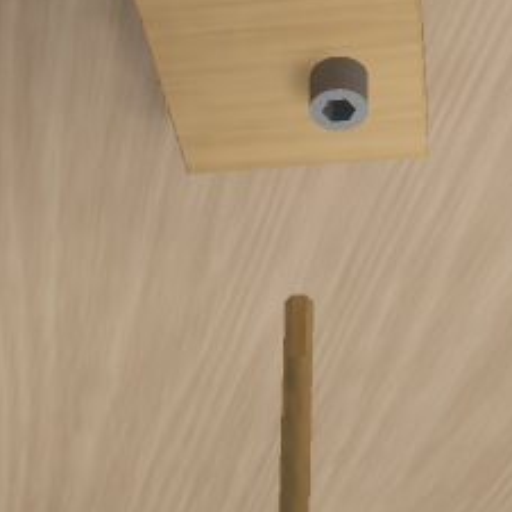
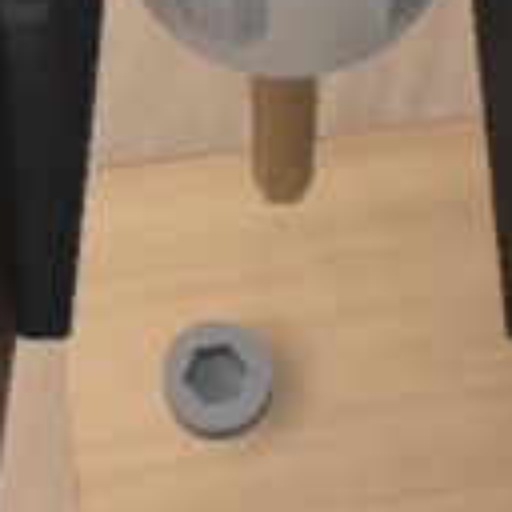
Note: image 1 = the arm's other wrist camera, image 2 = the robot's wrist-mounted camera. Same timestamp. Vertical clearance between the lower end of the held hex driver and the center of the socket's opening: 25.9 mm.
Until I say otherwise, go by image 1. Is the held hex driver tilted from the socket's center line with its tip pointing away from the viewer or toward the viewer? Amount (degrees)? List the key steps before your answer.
If it were straight, the held hex driver would be seen about 56° from end-on
It's seen about 59° from end-on
Its rear end leans 59 - 56 = 3° away from the viewer, so its tip points toward the viewer
Answer: 3 degrees toward

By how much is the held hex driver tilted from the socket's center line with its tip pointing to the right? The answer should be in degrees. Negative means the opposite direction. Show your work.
Tip at (299, 300)
20 mm back along its center line: (296, 427)
If it were straight, that would be at (297, 424)
The difference has a component of 1.0 px to the left
At about 7.29 px/mm, that's 1.0 / 7.29 = 0.1 mm
Its rear end leans asin(0.1 / 20) = 0° that way
Answer: 0

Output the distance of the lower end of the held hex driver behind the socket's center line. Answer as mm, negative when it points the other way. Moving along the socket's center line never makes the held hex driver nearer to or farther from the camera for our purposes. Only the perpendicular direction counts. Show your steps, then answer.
Tip at (299, 300), socket at (338, 110)
Gap along the axis ≈ 25.9 mm
Pushed straight in, it lands at (302, 153)
Its miss has a component of 43.6 px away from the viewer
Scale that way ≈ 4.69 px/mm
Offset = 43.6 / 4.69 = 9.3 mm
Answer: 9.3
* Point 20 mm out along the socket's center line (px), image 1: (338, 225)
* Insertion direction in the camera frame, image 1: [0.01, -0.92, 0.39]
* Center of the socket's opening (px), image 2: (216, 374)
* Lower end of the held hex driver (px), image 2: (283, 180)
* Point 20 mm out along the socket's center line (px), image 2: (209, 330)
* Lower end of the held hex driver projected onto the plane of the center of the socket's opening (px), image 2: (283, 253)
